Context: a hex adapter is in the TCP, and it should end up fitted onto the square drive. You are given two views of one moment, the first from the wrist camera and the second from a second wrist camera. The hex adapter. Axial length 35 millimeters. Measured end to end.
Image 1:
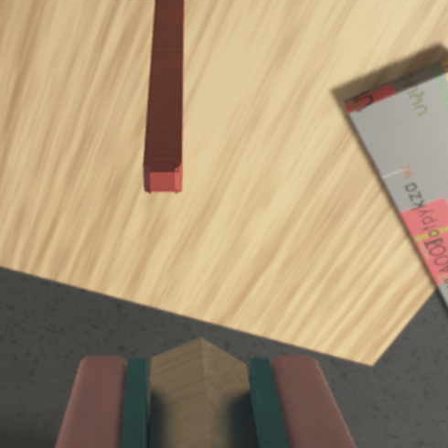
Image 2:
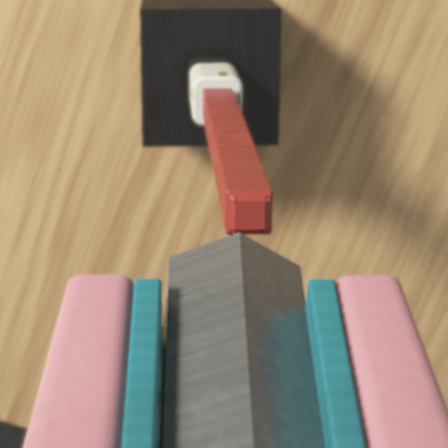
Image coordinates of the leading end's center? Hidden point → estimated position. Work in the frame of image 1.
(196, 383)

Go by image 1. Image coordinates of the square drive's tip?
(162, 181)

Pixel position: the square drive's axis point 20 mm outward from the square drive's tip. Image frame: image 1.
(158, 270)

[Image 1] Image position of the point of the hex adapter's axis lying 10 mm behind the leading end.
(199, 430)

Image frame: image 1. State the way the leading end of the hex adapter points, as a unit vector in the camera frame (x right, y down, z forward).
[0.06, -0.33, 0.94]

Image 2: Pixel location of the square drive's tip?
(249, 215)

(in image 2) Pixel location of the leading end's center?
(230, 287)

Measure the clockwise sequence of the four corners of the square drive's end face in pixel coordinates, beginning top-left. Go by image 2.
(230, 197), (269, 196), (268, 233), (230, 234)

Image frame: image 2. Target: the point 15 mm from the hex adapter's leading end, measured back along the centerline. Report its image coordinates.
(236, 414)

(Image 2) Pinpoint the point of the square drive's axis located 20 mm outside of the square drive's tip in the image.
(266, 272)

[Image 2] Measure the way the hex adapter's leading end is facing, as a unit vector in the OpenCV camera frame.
[0.00, -0.55, 0.83]

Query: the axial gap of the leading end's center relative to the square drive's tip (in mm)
35.7 mm

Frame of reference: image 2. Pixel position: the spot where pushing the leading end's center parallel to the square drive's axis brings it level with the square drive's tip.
(210, 179)

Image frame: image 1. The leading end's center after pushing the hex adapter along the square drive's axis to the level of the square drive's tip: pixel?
(195, 205)

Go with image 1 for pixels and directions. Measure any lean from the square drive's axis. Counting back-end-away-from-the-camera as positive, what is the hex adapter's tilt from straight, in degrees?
-19.3 degrees

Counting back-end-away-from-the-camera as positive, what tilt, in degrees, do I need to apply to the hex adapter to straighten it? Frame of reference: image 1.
19.3 degrees

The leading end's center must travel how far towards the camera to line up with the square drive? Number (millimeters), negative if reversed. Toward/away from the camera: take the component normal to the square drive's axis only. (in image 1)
+4.9

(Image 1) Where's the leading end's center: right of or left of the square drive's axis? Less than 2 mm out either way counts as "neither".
right

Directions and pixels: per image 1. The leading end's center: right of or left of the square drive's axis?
right

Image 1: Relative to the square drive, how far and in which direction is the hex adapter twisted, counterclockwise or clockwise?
It's twisted 25.0° counterclockwise.

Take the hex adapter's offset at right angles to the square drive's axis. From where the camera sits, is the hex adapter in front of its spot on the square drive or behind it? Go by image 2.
in front

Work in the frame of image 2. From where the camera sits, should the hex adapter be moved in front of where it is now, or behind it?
behind
